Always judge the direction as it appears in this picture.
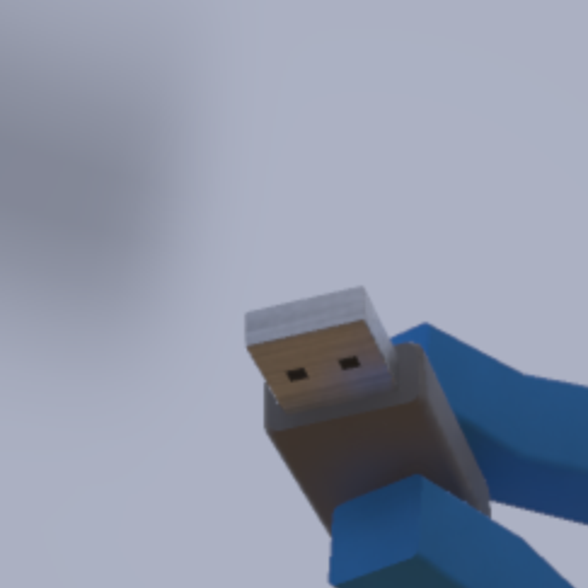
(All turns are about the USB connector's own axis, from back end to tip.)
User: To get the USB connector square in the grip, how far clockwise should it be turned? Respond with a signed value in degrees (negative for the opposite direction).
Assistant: +7
